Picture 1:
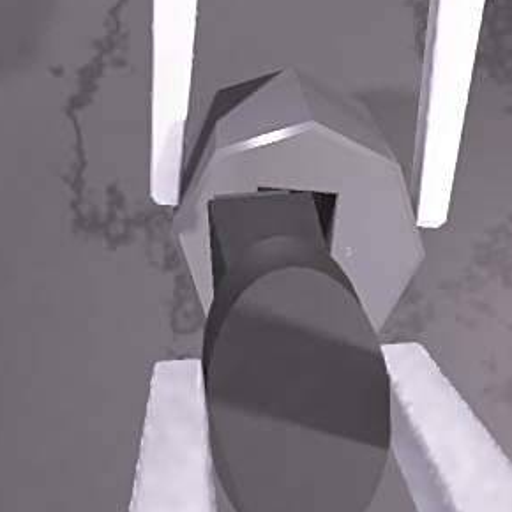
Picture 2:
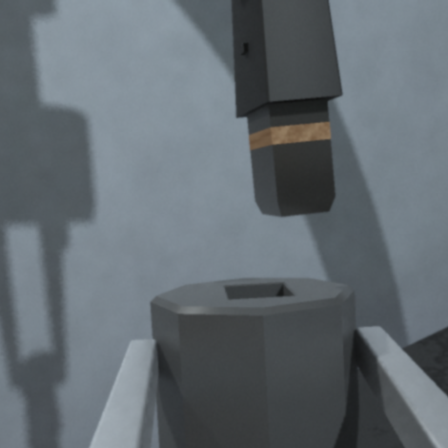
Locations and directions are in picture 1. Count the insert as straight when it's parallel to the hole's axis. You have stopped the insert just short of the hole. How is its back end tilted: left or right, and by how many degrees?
Right, 3°
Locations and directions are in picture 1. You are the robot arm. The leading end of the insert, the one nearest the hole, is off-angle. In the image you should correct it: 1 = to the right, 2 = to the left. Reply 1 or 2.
1
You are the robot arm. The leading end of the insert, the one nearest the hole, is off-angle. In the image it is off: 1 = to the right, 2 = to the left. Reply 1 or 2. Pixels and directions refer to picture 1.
2
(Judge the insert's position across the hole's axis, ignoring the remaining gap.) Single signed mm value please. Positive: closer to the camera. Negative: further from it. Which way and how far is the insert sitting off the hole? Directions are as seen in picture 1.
8.7
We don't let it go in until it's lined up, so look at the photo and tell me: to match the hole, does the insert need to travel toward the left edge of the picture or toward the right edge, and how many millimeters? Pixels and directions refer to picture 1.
Toward the right edge, 7.4 mm
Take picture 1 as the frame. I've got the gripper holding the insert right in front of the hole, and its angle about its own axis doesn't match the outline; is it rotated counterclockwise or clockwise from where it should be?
It's rotated 9° counterclockwise from where it should be.
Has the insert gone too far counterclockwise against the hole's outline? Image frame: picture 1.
Yes
